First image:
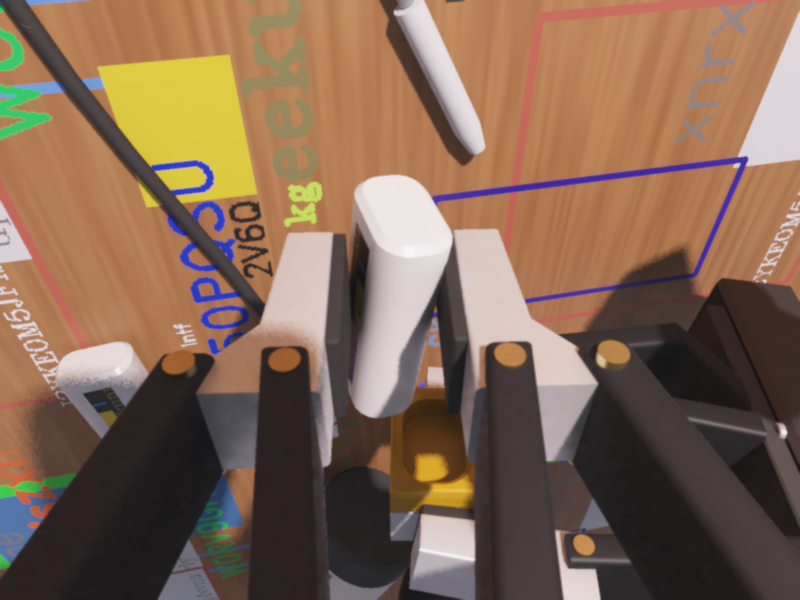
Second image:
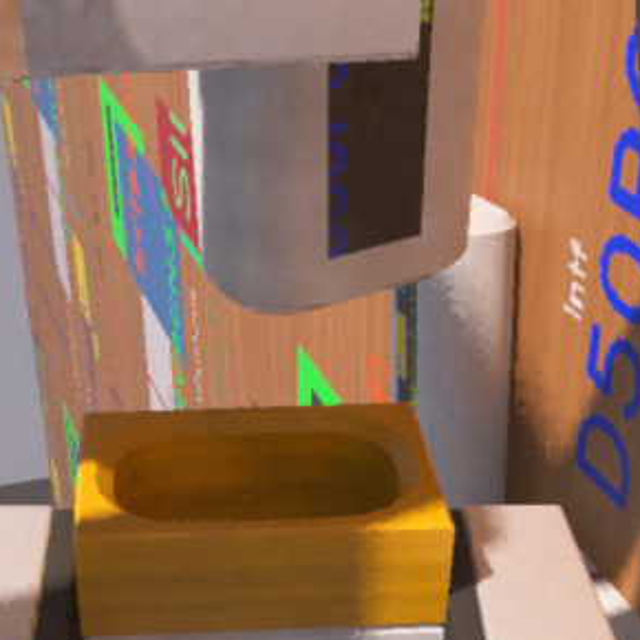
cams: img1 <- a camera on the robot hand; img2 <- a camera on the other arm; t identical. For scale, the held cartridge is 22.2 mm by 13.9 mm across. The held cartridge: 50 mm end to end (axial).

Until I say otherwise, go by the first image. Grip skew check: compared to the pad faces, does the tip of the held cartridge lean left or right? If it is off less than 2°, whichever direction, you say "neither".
left
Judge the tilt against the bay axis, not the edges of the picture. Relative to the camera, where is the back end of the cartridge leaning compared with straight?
Toward the camera
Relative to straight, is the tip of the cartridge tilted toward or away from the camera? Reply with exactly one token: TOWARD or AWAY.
AWAY
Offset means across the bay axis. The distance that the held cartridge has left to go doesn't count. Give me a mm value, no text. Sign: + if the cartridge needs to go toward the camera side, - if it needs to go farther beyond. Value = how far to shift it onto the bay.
7.6
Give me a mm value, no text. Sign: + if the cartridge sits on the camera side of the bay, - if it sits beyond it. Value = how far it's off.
-7.6
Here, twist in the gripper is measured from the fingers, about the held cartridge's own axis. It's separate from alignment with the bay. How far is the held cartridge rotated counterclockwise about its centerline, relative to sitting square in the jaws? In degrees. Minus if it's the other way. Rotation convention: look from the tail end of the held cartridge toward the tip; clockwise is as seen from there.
18
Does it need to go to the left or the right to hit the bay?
right
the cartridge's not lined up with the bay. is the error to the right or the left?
to the left
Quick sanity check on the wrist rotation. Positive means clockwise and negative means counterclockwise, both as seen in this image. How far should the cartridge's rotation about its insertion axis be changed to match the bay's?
20°
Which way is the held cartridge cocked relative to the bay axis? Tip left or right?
left
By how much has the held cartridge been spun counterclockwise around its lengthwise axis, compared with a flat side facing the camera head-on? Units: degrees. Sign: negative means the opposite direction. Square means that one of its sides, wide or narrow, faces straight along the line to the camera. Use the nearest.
26
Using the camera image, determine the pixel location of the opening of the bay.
x=434, y=435
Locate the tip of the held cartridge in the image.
x=374, y=379
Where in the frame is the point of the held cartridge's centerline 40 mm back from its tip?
x=396, y=250
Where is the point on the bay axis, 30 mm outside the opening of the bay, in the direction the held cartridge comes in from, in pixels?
x=440, y=348
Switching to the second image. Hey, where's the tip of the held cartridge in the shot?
x=334, y=264
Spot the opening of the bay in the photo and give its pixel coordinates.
x=255, y=463
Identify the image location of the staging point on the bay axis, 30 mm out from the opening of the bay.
x=255, y=73
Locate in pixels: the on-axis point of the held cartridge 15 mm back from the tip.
x=335, y=88
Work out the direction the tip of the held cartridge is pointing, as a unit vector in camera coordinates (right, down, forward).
[0.04, 0.70, 0.71]
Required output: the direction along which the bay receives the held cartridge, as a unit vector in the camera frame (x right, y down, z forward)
[0.01, 0.79, 0.61]
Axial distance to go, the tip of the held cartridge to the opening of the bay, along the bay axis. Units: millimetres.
10.8 mm
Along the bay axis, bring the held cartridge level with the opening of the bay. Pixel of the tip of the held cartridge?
x=330, y=382
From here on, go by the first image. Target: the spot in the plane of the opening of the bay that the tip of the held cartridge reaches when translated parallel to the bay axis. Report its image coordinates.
x=375, y=408
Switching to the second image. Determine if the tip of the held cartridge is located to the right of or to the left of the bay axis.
right
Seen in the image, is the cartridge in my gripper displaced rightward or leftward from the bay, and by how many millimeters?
Rightward, 6.2 mm
